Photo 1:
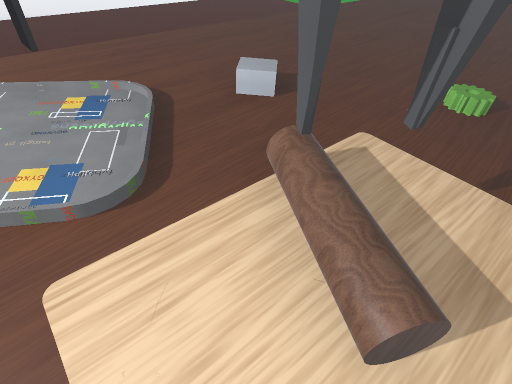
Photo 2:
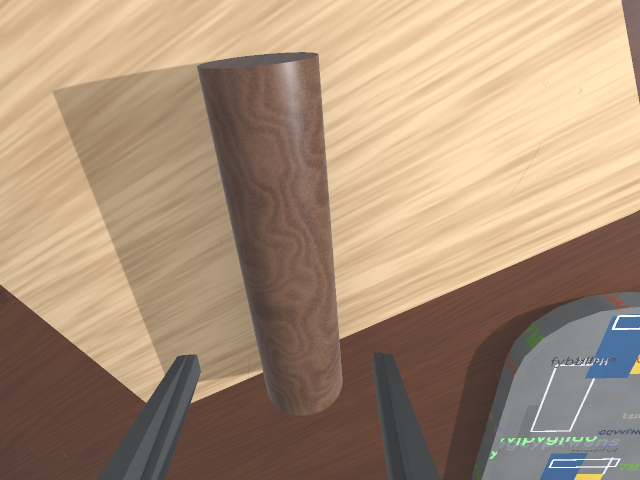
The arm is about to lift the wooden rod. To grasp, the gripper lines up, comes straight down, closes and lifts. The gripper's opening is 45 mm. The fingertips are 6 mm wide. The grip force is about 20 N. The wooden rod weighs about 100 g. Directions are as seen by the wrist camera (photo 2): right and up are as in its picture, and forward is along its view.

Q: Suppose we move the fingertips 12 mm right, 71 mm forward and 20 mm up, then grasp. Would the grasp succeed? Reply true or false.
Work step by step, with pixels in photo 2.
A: Open fingertips: (275, 265) and (377, 264)
Their height above the table: 10 mm
Way in: a finger hits the wooden rod at (266, 297).
Answer: false

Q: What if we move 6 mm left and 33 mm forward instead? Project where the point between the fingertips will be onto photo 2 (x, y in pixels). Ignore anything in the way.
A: (275, 331)

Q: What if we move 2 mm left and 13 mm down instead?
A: (278, 412)

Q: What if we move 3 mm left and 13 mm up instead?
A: (275, 310)

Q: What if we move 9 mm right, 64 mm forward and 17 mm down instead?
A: (320, 354)
